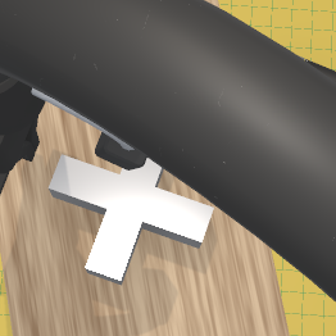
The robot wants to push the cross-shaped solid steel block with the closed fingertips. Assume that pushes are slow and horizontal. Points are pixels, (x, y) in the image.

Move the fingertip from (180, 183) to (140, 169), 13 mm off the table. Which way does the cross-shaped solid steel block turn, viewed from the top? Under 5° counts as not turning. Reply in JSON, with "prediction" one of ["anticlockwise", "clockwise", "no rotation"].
{"prediction": "anticlockwise"}
